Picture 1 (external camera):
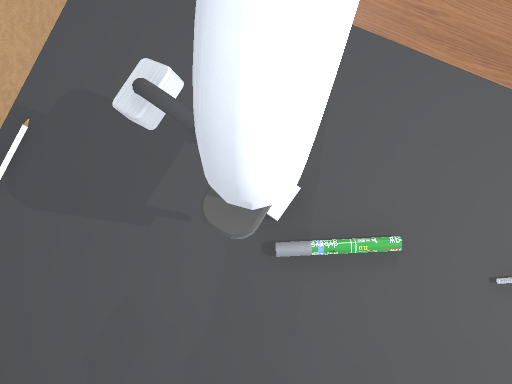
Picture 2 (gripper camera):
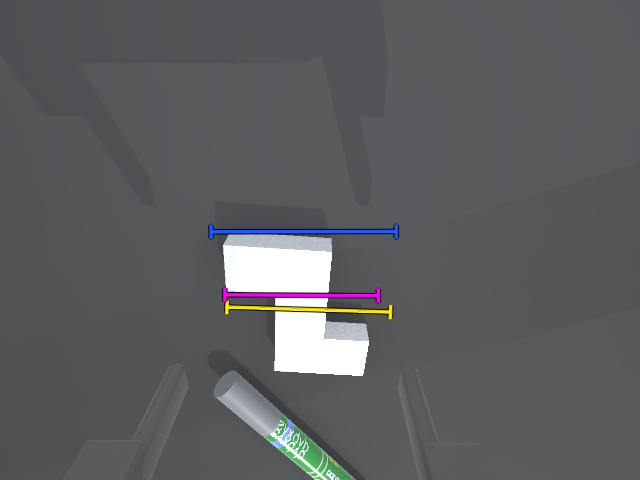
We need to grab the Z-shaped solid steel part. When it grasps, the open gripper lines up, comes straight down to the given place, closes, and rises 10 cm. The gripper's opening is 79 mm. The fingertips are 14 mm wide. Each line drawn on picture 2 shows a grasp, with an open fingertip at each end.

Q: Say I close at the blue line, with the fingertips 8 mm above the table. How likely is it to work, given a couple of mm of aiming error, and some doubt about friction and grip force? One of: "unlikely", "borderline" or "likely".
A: unlikely
